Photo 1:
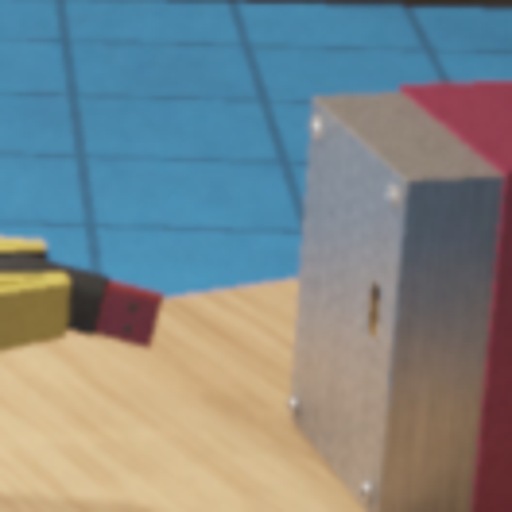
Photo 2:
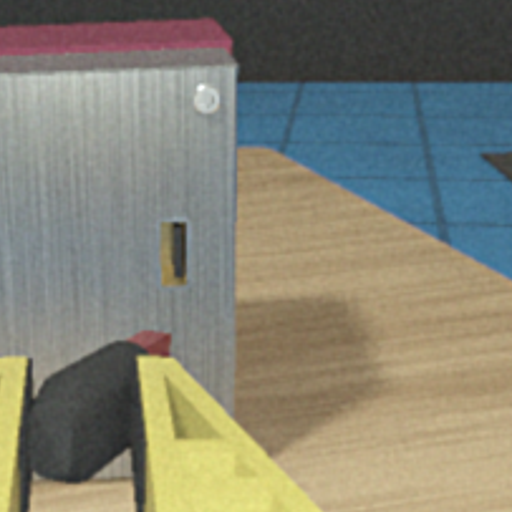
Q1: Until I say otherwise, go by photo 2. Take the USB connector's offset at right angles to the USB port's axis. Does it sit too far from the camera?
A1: Yes.

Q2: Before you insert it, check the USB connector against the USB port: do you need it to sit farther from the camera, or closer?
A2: Closer

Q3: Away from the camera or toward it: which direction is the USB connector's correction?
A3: Toward the camera.

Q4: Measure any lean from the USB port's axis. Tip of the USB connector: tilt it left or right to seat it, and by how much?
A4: Left by 21°

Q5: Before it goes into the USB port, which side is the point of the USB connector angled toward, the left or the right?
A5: It's angled toward the right.

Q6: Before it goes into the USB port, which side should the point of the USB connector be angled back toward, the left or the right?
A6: It should be angled back toward the left.

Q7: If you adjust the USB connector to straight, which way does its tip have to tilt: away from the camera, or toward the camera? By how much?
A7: Toward the camera, 14 degrees

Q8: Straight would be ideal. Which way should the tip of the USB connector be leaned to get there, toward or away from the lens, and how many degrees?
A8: Toward the lens, 14°

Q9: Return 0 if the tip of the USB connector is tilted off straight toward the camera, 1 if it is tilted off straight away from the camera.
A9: 1

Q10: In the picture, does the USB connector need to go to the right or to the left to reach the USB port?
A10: It needs to go to the right.

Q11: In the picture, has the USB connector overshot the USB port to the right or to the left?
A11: It has overshot to the left.
